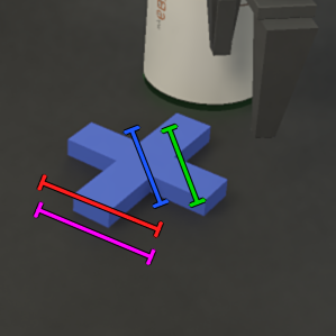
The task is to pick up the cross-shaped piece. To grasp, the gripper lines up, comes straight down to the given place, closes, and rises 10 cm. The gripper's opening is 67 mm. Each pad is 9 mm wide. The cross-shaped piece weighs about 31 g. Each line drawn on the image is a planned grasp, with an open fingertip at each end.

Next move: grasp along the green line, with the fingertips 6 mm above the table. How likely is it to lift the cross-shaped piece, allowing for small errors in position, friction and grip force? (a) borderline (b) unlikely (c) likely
b
